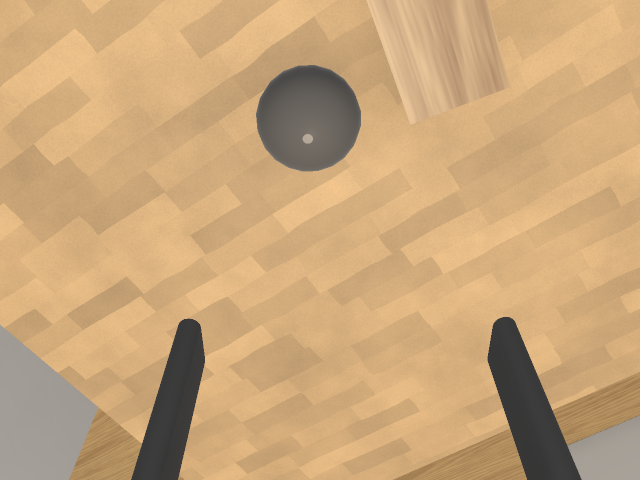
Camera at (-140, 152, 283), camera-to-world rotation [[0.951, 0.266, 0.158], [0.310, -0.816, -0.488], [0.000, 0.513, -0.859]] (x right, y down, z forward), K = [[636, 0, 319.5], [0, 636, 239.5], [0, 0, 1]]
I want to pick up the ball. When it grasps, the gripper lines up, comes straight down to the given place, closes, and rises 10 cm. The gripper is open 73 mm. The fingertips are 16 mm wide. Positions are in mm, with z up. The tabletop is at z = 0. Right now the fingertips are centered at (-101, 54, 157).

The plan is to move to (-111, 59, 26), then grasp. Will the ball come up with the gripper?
Yes.

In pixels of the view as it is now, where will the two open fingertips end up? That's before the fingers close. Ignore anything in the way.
(232, 126) and (403, 125)

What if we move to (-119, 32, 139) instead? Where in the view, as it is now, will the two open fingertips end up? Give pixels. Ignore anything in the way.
(136, 341) and (385, 339)

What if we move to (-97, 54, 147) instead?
(223, 321) and (493, 319)

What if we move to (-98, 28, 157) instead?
(192, 412) and (456, 411)

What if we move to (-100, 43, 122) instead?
(216, 296) and (450, 294)
